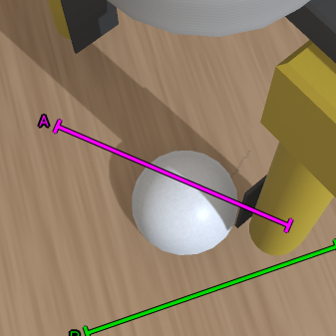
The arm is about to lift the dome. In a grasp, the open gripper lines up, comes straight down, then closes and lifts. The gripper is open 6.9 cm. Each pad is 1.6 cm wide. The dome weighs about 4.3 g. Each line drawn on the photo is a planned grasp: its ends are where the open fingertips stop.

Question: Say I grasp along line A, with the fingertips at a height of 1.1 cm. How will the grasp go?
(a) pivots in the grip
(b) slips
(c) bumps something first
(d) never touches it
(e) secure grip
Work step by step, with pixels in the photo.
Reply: Open fingertips: [57, 126] and [288, 225]
Way in: clear.
The fingers overlap it by 0.4 cm from their tips.
They meet a corner or a slope.
That's too steep for friction to hold.
Answer: b
